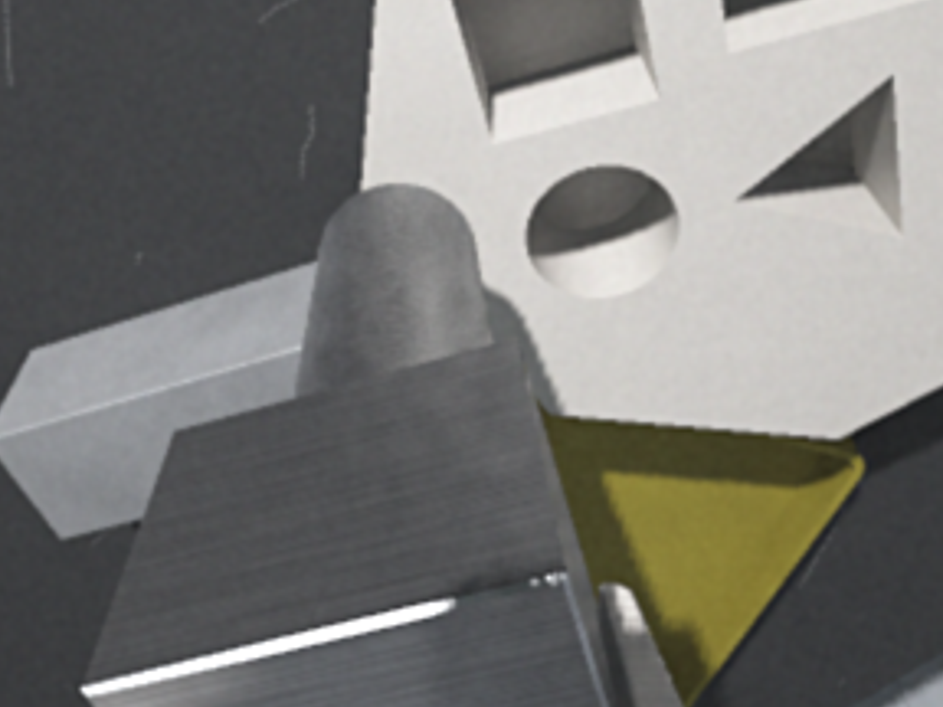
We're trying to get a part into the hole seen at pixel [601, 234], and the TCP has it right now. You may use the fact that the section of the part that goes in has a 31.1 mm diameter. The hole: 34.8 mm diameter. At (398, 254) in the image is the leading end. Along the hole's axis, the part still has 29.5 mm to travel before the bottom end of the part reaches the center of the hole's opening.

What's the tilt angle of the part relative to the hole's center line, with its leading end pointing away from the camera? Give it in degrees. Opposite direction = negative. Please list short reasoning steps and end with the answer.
If it were straight, the part would be seen about 31° from end-on
It's seen about 23° from end-on
Its tail end leans 31 - 23 = 8° closer to the camera, so its leading end points farther from the camera
Final answer: +8

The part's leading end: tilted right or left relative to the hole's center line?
Left

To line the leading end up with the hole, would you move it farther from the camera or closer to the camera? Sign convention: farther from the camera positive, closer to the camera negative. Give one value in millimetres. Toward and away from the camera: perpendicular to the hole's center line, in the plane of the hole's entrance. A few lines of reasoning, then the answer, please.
Leading end at (398, 254), hole at (601, 234)
Gap along the axis ≈ 29.5 mm
Pushed straight in, it lands at (402, 186)
Its miss has a component of 71.8 px closer to the camera
Scale that way ≈ 3.91 px/mm
Offset = 71.8 / 3.91 = 18.4 mm
Final answer: +18.4

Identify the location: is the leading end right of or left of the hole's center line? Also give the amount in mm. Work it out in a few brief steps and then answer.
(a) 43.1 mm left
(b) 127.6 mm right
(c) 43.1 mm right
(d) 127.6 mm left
Leading end at (398, 254), hole at (601, 234)
Gap along the axis ≈ 29.5 mm
Pushed straight in, it lands at (402, 186)
Its miss has a component of 192.8 px left
Scale that way ≈ 4.47 px/mm
Offset = 192.8 / 4.47 = 43.1 mm
Final answer: a

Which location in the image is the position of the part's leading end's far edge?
(409, 316)

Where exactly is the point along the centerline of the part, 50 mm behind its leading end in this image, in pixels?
(397, 381)

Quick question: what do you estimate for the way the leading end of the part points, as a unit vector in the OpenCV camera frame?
[0.00, -0.44, 0.90]

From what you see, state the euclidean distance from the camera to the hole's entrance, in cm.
24.2 cm

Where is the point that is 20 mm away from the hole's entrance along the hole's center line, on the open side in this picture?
(614, 281)

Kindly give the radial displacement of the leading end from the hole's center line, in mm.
46.8 mm
